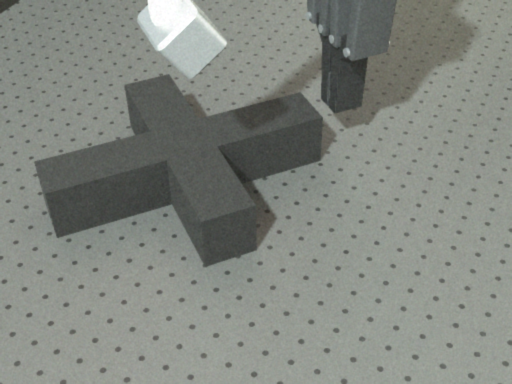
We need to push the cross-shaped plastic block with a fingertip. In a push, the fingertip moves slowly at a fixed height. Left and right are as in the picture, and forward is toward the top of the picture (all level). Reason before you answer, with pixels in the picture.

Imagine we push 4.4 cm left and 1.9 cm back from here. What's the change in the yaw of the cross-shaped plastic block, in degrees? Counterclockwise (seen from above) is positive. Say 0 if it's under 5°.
Center of mass: (185, 161)
Path: (341, 102) to (264, 123)
The line of the push goes through the center of mass.
That leaves almost no lever to turn it.
Answer: 0
